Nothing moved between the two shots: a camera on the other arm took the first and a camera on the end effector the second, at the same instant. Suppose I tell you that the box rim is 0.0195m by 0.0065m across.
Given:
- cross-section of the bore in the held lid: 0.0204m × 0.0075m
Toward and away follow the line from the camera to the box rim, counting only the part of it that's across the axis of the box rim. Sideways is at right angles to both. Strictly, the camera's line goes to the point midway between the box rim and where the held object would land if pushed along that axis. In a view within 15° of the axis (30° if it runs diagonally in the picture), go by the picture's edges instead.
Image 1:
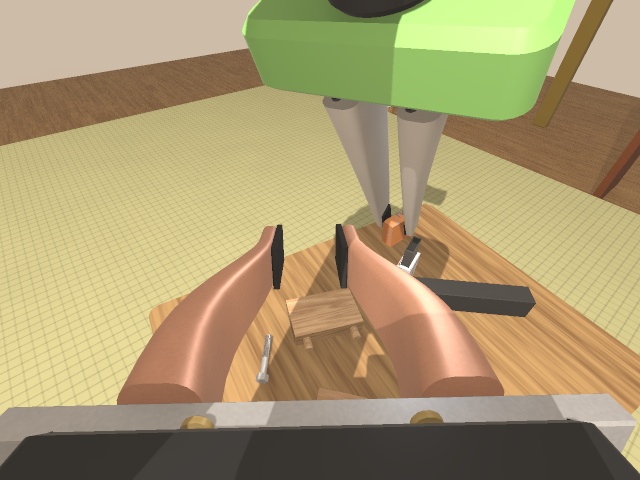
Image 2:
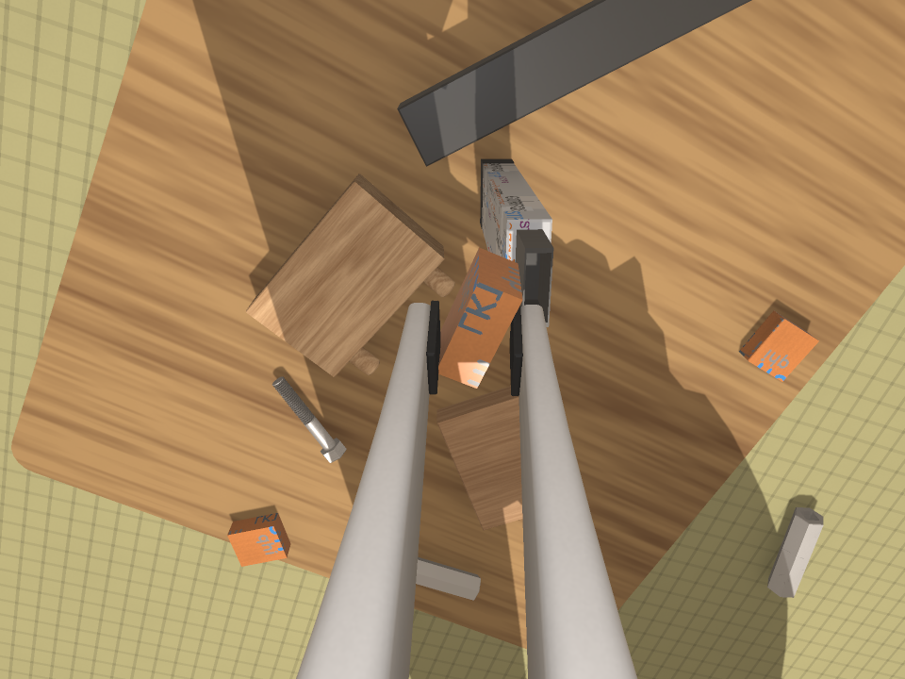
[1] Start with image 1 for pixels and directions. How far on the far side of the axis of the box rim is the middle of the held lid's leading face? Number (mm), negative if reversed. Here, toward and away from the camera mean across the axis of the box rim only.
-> 1.2
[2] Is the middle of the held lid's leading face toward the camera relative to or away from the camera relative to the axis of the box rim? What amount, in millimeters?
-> 1.2 mm away
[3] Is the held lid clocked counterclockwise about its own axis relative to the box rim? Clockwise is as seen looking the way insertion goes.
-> No
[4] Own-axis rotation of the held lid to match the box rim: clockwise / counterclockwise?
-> Counterclockwise
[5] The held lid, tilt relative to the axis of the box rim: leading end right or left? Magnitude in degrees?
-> 5° right
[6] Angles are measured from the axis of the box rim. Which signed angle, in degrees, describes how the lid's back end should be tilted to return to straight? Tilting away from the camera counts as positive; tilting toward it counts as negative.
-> +3°
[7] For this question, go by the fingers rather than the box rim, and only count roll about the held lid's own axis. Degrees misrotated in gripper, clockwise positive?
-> +23°
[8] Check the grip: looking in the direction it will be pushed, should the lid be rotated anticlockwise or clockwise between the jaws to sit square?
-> It should be rotated anticlockwise between the jaws.
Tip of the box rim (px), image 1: (413, 244)
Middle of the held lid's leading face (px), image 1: (396, 237)
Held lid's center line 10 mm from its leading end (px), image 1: (397, 228)
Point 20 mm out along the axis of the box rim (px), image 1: (419, 224)
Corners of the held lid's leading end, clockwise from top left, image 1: (381, 240), (402, 228), (411, 234), (390, 247)
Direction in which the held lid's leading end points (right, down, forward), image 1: [0.08, 0.71, 0.70]
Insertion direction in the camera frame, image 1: [-0.01, 0.72, 0.69]
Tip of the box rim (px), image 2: (537, 288)
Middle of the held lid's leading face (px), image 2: (478, 297)
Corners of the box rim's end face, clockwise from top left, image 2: (525, 248), (553, 247), (548, 327), (521, 327)
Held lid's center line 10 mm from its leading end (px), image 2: (478, 316)
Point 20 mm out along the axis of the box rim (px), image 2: (551, 322)
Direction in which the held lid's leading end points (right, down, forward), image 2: [0.03, -0.46, 0.89]
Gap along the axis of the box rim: 1.2 mm
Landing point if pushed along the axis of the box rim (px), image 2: (478, 295)
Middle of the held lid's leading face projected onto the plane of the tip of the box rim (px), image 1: (396, 238)
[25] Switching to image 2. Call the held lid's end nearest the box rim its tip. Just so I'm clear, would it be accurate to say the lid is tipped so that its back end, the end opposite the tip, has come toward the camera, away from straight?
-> No
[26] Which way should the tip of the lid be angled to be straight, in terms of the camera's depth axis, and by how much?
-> Away from the camera, 2°
